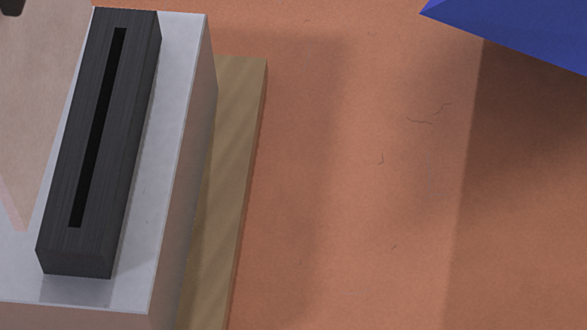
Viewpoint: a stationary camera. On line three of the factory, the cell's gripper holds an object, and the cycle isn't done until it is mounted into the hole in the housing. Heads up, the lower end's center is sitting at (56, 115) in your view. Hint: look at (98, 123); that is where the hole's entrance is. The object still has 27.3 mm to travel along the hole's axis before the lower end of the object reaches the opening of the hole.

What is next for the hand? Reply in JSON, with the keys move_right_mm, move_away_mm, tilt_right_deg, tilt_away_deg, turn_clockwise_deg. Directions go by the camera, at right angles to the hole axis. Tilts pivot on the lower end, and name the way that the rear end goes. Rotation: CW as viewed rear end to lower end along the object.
{"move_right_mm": 7.5, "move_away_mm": 15.0, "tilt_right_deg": 1, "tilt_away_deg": 1, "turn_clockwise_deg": -3}
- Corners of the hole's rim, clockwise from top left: (114, 27), (126, 28), (80, 228), (67, 227)
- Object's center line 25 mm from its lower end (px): (27, 37)
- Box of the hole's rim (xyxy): [67, 27, 126, 228]
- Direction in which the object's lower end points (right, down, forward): [0.05, 0.53, 0.85]
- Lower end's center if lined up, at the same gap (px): (76, 44)
